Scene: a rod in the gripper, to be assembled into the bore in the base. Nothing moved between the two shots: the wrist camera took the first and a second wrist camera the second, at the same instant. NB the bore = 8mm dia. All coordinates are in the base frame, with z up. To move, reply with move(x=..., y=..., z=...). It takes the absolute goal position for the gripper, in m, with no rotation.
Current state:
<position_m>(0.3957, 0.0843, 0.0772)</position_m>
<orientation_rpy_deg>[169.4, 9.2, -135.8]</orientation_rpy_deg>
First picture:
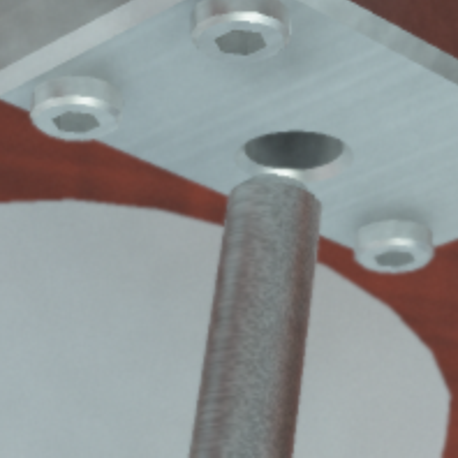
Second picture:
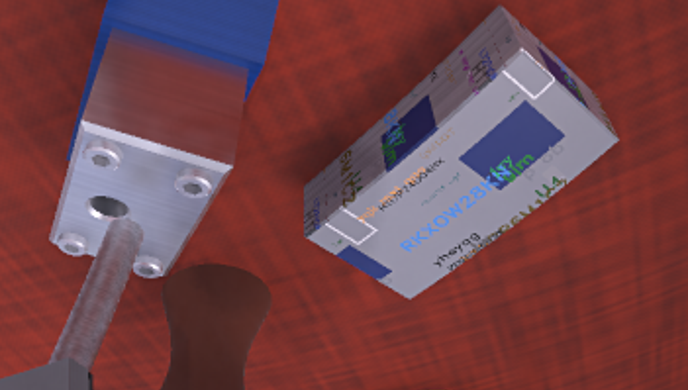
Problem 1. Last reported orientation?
[169.4, 9.2, -135.8]
